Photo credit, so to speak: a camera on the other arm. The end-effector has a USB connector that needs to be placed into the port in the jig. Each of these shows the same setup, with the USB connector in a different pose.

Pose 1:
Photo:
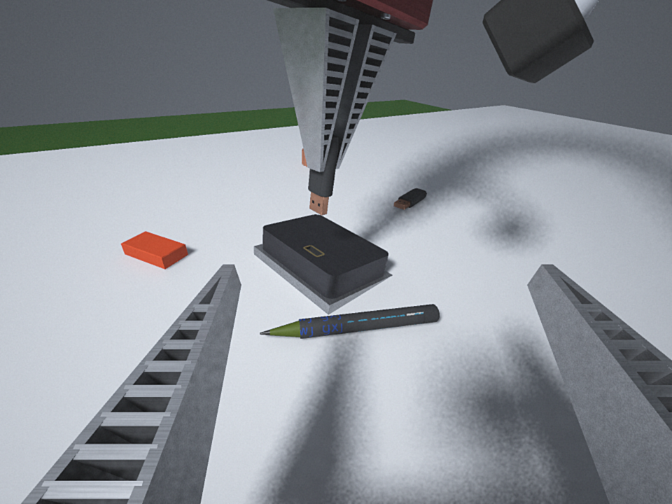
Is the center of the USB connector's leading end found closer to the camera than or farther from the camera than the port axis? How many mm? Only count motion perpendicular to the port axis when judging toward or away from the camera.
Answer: 0 mm
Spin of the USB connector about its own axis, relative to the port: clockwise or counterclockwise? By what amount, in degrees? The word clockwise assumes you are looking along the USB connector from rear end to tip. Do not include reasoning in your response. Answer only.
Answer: 0.0°
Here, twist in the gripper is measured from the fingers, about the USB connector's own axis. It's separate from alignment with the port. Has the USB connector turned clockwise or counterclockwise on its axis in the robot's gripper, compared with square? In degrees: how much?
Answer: 6.8° clockwise
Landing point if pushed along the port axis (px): (313, 250)
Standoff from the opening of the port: 28 mm

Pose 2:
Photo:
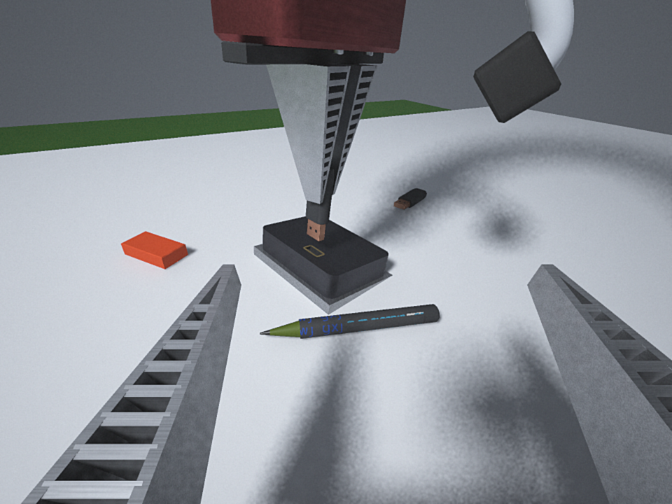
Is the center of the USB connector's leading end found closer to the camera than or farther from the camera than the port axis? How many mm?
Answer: 0 mm
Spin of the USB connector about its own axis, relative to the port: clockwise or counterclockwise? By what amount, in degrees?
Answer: 0.0°
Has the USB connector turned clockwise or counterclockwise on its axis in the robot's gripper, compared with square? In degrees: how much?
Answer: 20.2° clockwise
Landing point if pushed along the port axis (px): (313, 250)
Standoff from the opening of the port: 10 mm

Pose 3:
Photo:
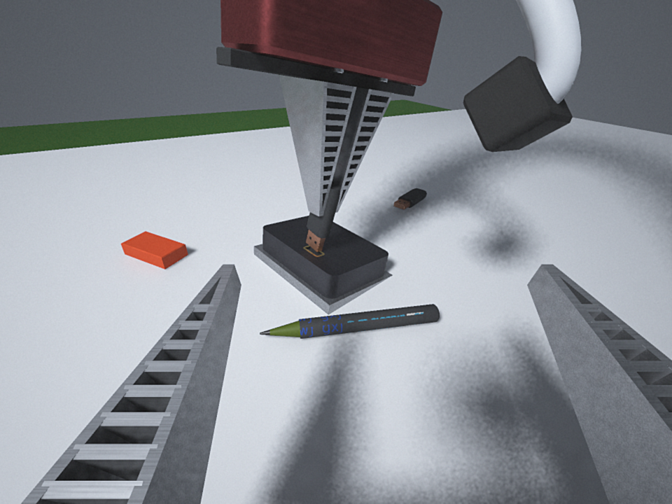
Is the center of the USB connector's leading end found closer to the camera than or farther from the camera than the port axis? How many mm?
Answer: 2 mm farther
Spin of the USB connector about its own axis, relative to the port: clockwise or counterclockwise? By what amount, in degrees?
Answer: 0.8° counterclockwise
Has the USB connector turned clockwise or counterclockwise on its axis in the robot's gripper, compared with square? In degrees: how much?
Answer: 1.8° clockwise
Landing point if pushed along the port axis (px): (313, 249)
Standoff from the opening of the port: 2 mm

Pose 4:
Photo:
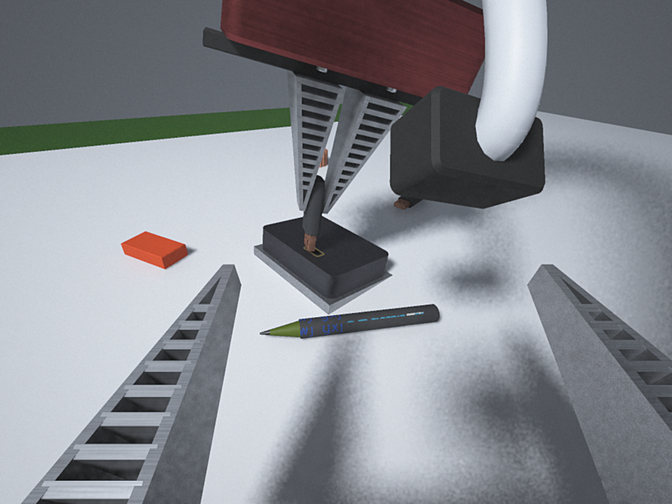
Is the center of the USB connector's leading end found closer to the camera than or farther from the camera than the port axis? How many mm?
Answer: 1 mm closer
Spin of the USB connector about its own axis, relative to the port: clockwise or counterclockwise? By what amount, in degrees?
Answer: 26.9° clockwise
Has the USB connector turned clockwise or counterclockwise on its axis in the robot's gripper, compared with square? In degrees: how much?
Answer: 0.5° clockwise
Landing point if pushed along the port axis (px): (308, 251)
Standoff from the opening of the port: 3 mm

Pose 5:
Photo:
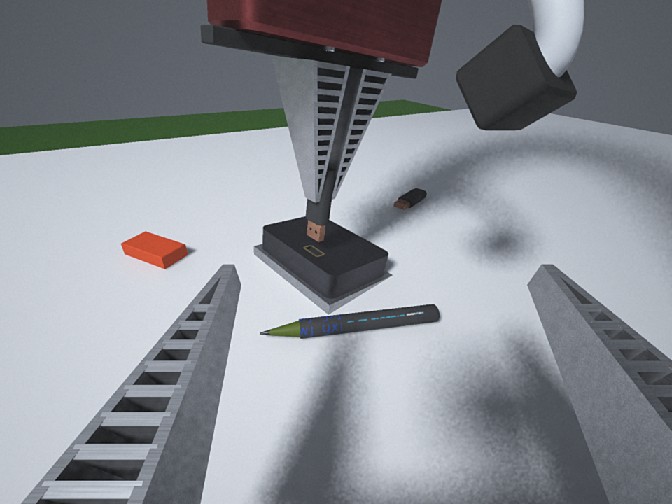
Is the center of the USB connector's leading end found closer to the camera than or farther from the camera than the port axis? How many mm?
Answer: 0 mm
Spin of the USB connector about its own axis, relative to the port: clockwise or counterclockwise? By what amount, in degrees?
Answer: 0.0°
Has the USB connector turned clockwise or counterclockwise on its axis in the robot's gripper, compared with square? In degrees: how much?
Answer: 0.0°
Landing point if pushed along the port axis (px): (313, 250)
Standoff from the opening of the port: 10 mm

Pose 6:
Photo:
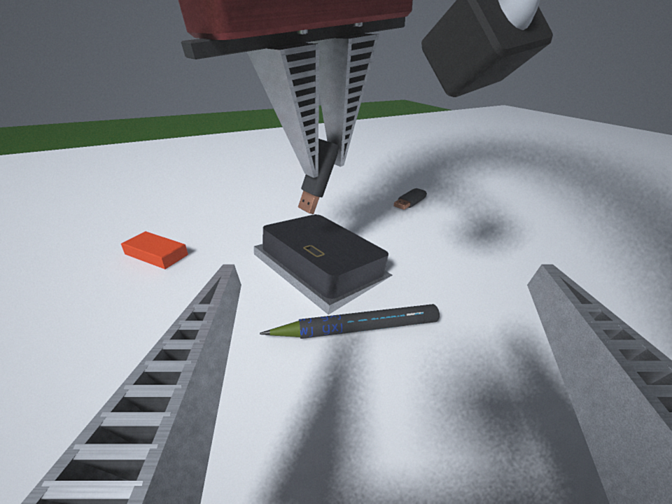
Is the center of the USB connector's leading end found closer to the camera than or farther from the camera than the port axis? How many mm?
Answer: 13 mm farther
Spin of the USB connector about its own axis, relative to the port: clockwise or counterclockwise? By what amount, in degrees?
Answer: 0.4° counterclockwise
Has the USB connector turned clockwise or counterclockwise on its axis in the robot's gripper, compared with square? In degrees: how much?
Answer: 2.3° counterclockwise
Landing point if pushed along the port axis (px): (303, 240)
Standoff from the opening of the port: 22 mm

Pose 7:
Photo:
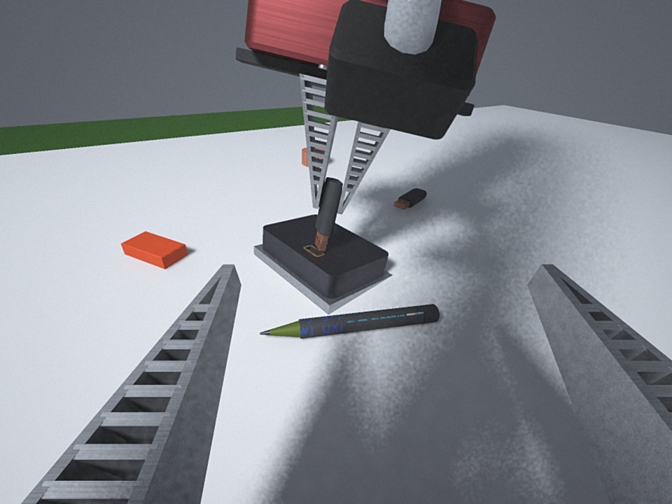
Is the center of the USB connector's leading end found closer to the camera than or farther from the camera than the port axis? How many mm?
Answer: 4 mm farther
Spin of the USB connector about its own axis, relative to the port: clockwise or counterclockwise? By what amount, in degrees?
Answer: 27.4° clockwise
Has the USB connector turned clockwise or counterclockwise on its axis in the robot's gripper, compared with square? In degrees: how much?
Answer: 20.5° counterclockwise
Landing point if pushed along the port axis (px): (319, 248)
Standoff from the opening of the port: 1 mm

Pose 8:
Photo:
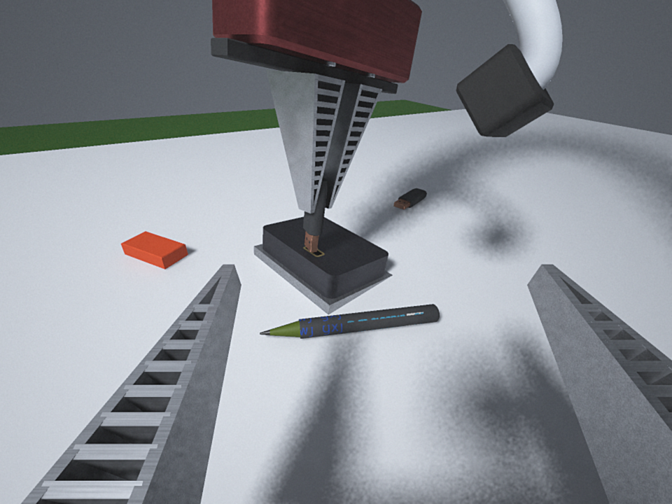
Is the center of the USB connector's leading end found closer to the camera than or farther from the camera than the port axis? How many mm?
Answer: 2 mm closer
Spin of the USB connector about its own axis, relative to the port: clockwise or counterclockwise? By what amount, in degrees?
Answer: 19.9° clockwise
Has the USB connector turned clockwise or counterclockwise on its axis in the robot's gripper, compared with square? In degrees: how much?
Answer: 28.3° clockwise
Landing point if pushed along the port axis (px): (310, 252)
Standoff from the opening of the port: 3 mm
